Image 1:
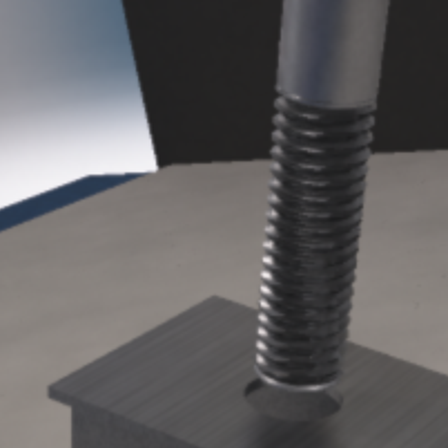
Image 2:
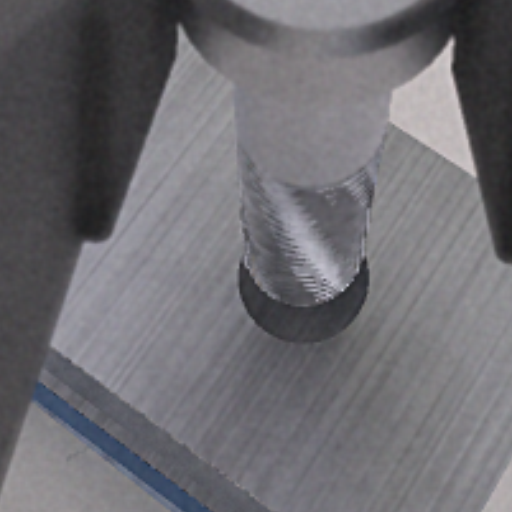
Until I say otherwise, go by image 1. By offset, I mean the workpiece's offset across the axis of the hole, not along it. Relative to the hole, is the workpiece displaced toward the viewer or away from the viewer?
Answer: Toward the viewer
